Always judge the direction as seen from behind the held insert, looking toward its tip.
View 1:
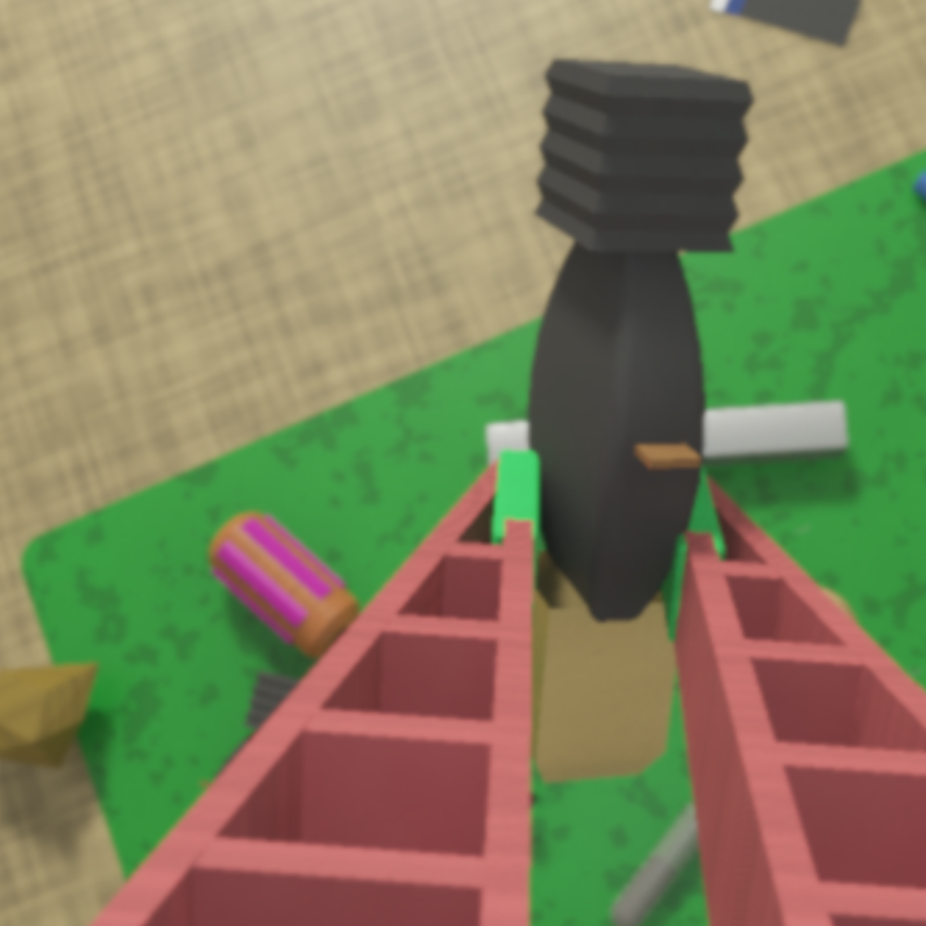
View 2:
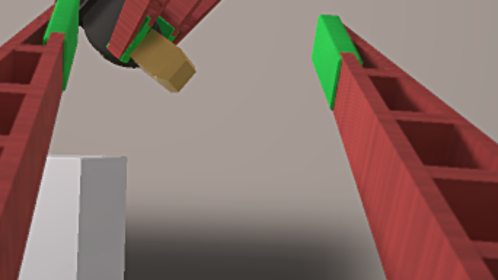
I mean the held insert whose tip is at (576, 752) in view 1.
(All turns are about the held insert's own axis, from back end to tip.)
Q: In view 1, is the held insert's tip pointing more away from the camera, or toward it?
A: Away

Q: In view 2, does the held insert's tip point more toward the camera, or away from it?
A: Toward

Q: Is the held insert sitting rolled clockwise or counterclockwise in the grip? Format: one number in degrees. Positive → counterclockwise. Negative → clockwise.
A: 17.0
